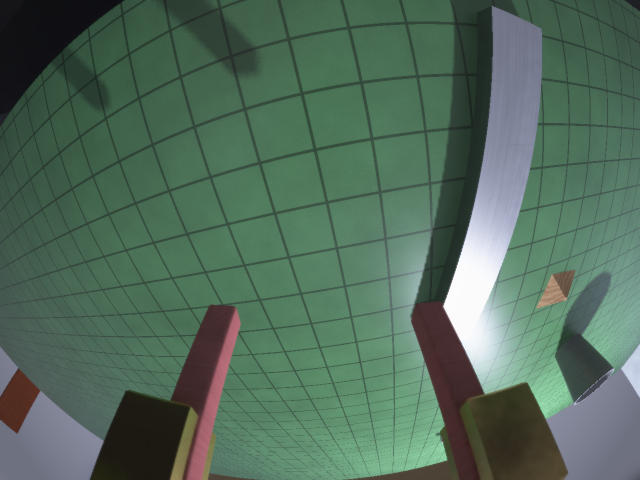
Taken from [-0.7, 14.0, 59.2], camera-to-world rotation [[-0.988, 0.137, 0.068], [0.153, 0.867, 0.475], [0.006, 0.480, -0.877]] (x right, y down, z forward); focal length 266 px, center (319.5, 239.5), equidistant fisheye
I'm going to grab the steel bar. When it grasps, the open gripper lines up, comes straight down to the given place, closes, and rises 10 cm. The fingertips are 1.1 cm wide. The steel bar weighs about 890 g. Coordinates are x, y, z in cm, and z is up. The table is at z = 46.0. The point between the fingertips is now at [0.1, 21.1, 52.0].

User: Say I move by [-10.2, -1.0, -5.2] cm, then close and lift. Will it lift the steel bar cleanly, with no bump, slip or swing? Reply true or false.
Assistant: true

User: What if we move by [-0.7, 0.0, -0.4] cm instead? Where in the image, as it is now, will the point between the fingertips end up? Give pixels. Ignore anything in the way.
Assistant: [344, 303]

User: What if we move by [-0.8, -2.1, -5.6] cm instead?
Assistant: [333, 203]

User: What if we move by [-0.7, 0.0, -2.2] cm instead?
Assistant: [339, 277]

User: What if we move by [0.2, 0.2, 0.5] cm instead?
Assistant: [321, 329]

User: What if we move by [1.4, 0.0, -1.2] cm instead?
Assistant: [291, 297]

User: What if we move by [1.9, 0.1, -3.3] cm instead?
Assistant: [286, 271]

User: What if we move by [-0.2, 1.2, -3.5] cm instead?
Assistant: [331, 281]
